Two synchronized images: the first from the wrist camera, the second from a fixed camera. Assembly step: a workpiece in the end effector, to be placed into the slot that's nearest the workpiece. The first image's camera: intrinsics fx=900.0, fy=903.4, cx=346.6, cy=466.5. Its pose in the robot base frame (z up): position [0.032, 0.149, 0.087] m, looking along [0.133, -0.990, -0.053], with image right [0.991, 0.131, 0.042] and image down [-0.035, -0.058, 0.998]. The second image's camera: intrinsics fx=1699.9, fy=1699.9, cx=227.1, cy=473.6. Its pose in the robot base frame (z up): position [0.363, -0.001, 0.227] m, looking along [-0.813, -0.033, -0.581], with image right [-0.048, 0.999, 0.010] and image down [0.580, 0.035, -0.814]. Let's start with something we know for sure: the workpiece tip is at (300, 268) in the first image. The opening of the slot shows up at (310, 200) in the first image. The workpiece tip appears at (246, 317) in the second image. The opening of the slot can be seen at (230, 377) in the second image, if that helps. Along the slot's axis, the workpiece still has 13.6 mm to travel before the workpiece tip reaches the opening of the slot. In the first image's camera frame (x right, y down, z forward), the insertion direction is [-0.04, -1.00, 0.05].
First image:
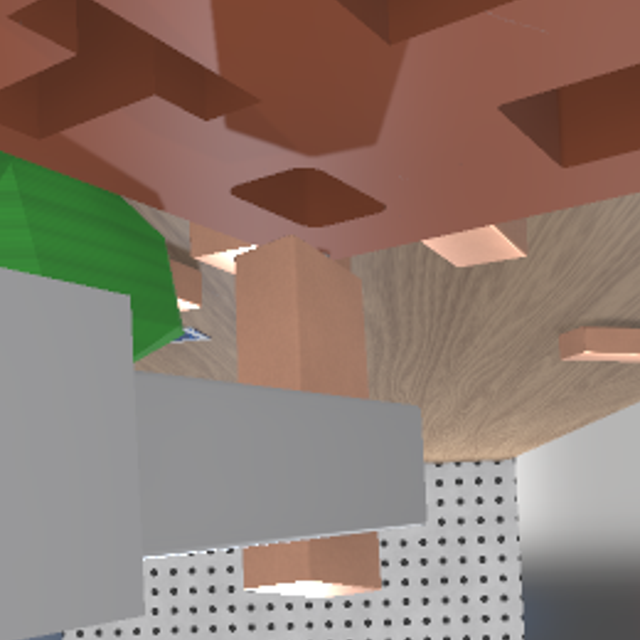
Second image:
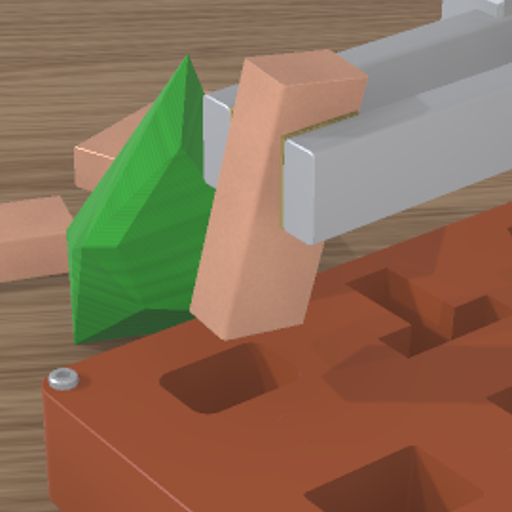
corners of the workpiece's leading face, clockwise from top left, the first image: (231, 256), (292, 232), (363, 279), (306, 299)
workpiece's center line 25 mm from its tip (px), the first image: (306, 401)
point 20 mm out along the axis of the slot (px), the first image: (315, 307)
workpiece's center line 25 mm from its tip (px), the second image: (271, 213)
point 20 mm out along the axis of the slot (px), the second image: (231, 296)
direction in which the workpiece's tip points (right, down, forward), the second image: [-0.20, 0.80, 0.57]
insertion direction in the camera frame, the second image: [-0.01, 0.81, 0.58]
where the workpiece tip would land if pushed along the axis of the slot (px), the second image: (245, 370)
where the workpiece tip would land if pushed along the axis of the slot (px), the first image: (297, 193)
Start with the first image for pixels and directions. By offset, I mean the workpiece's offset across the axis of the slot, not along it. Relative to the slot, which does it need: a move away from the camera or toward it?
away
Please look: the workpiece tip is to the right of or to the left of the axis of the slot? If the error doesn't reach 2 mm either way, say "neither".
left
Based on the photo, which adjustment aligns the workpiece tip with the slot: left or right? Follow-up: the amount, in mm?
right, 2.4 mm
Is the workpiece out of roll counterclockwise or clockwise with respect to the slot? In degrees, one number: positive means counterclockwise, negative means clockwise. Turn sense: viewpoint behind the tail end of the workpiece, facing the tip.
0
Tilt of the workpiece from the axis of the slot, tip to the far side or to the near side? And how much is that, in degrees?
far side, 11°
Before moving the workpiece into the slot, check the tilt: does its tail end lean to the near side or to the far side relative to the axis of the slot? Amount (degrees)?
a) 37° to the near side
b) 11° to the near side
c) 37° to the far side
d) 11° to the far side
b
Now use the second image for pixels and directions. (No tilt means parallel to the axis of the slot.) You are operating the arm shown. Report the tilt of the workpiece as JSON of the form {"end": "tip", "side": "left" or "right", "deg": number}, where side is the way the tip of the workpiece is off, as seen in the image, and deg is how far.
{"end": "tip", "side": "left", "deg": 11}
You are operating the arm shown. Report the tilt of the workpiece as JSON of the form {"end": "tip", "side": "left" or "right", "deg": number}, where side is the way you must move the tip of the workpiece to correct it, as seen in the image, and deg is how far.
{"end": "tip", "side": "right", "deg": 11}
